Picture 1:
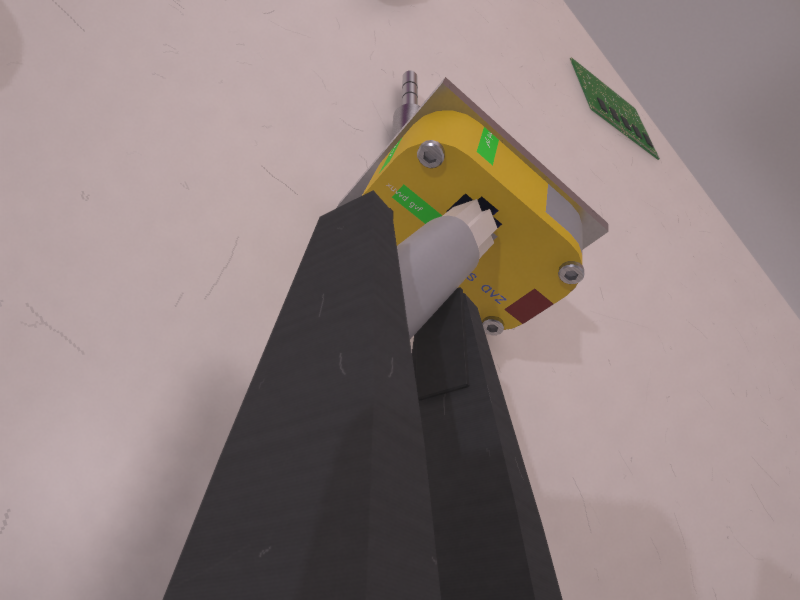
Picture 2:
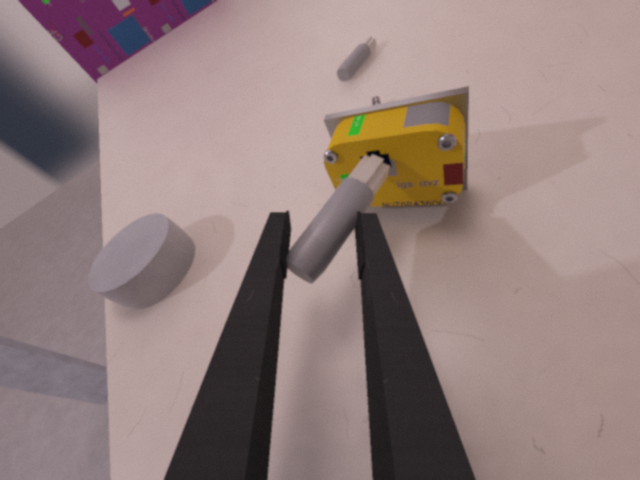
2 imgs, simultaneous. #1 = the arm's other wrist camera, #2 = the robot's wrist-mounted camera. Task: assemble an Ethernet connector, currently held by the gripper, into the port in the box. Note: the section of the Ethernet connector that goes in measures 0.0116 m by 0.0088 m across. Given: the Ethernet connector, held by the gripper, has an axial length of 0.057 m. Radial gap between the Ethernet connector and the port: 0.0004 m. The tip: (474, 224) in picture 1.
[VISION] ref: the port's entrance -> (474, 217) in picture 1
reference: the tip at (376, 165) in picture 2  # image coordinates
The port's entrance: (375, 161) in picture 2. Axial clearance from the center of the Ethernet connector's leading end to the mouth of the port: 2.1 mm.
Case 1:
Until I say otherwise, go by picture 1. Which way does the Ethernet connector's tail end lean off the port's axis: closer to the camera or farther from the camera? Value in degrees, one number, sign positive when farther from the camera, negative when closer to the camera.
-10

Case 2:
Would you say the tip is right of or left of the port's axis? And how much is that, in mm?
0 mm

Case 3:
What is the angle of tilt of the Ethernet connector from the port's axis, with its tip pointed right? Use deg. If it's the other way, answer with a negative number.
+15

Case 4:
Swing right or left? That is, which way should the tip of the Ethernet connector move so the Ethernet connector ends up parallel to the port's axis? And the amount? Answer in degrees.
left, 15°

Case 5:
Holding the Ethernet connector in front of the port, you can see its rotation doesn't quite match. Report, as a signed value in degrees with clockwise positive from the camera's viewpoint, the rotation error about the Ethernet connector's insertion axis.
+21 degrees
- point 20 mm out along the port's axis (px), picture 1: (461, 266)
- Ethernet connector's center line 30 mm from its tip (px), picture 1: (422, 272)
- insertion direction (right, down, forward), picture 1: [0.24, -0.65, 0.72]
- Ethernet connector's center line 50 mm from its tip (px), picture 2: (309, 257)
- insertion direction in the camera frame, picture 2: [0.28, -0.81, 0.51]
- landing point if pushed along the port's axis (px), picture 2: (377, 162)
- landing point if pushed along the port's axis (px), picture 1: (475, 219)
